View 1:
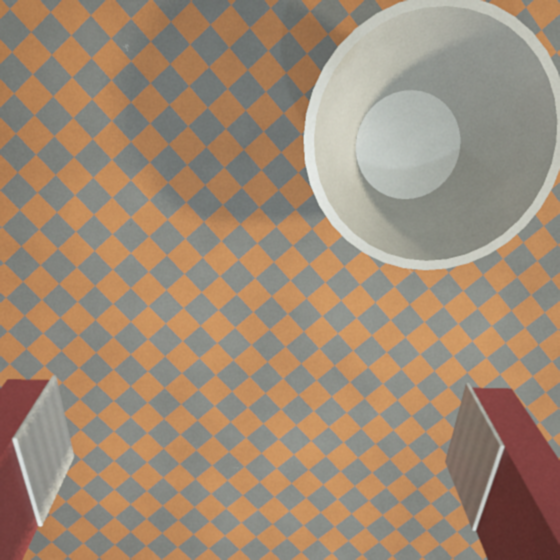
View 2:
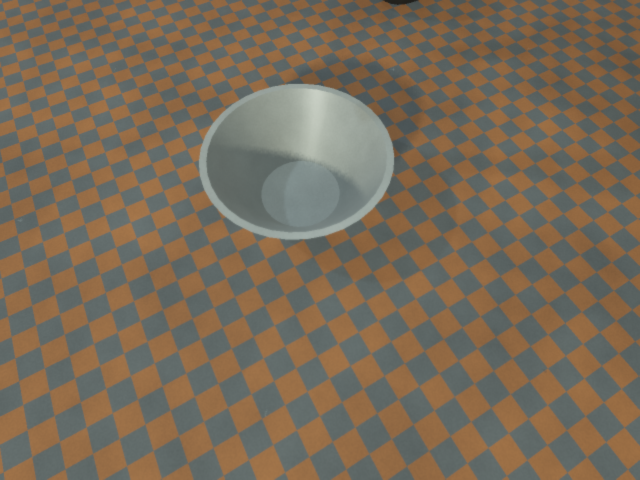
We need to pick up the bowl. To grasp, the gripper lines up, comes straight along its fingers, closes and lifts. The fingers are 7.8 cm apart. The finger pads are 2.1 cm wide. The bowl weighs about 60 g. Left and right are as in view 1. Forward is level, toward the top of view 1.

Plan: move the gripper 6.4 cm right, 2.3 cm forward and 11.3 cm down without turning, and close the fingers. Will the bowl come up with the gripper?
No.

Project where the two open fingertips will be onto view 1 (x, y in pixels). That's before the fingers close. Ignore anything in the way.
[325, 231] and [508, 236]

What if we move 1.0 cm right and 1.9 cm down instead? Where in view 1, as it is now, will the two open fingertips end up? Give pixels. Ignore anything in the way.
[142, 377] and [467, 383]

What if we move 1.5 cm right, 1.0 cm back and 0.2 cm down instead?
[146, 455] and [515, 461]

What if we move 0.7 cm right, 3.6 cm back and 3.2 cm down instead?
[149, 476] and [425, 480]
